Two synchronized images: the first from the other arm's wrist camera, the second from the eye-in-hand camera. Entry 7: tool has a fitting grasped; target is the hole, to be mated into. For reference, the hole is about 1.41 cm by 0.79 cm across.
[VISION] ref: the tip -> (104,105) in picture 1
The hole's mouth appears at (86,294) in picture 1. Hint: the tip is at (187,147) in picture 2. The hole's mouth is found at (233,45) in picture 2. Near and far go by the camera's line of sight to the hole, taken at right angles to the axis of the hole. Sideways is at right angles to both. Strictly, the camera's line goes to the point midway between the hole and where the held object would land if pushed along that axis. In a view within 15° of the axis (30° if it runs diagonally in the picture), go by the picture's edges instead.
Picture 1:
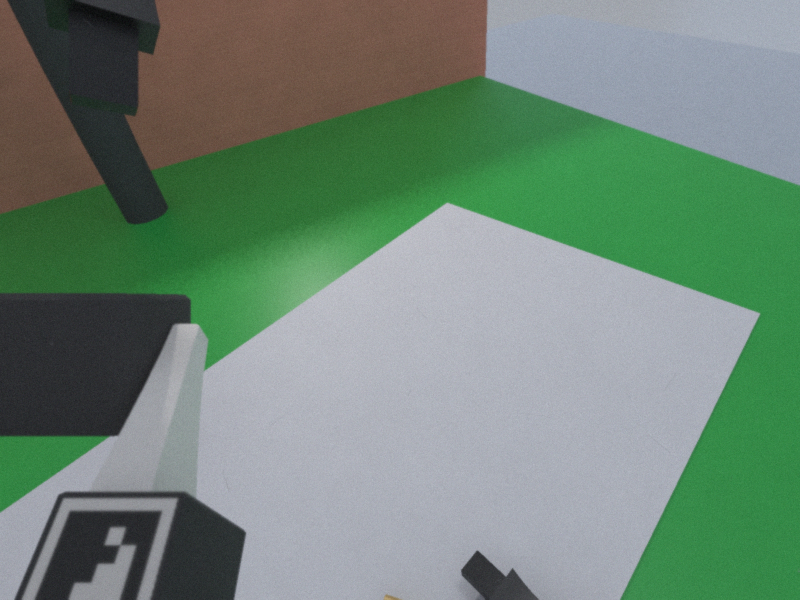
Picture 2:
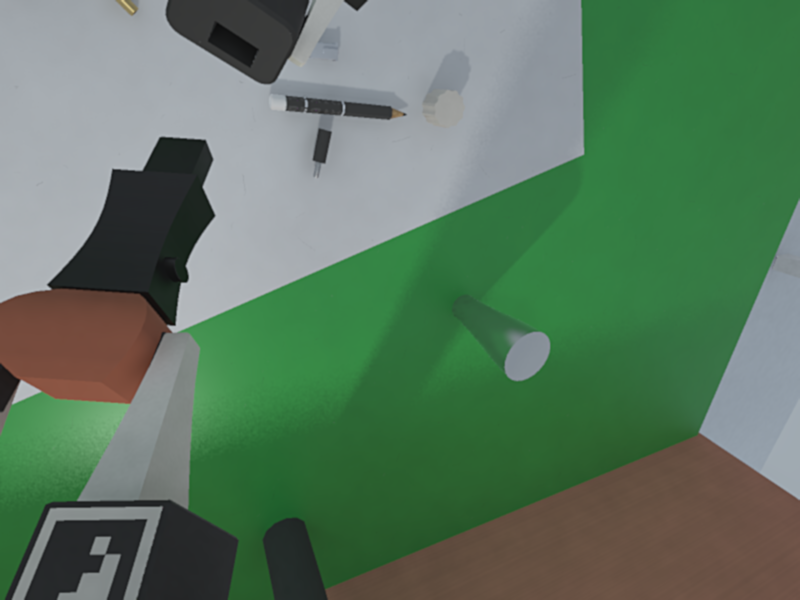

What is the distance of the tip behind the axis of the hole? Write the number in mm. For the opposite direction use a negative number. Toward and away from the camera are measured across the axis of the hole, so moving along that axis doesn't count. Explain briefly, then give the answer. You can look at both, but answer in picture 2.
Picture 2: tip at (187,147), hole at (233,45)
Picture 1: tip at (104,105), hole at (86,294)
Let g be the gap along the axis, d the offset away from picture 2's camera, and s the offset to the right in picture 2
s ≈ 0.1 mm
In picture 2 it looks 29.4 mm out along the axis: 0.58 g + 0.81 d = 29.4
In picture 1 it looks 42.1 mm out along the axis: 1.0 g - 0.01 d - 0.01 s = 42.1
Solving: g = 42.2 mm, d = 6.1 mm
Final answer: 6.1
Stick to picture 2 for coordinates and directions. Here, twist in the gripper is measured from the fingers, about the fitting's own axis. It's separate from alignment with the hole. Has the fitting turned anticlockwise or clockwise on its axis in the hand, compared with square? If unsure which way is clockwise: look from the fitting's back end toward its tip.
clockwise
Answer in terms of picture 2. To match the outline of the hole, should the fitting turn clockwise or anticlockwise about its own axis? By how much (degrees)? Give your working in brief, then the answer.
Across its tip, its midline runs from (166,145) to (209,148)
Matched to the hole, that would run from (164,135) to (209,158)
So it's rolled about 34° anticlockwise
Final answer: 34 degrees clockwise
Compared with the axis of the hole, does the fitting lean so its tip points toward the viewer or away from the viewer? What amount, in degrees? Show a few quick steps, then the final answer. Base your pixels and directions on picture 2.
Tip at (187,147)
50 mm back along its center line: (118,300)
If it were straight, that would be at (118,301)
The difference has a component of 0.6 px toward the viewer
At about 1.92 px/mm, that's 0.6 / 1.92 = 0.3 mm
Its back end leans asin(0.3 / 50) = 0° that way
Final answer: 0 degrees
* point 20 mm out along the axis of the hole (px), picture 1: (86,199)
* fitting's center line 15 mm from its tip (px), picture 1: (104,38)
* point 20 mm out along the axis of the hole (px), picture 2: (216,83)
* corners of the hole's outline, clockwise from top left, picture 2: (214,20), (259,49), (250,68), (207,41)
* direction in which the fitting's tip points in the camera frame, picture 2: [0.06, -0.85, 0.53]
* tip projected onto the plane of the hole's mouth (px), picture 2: (227,59)
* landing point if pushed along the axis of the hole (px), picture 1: (104,294)
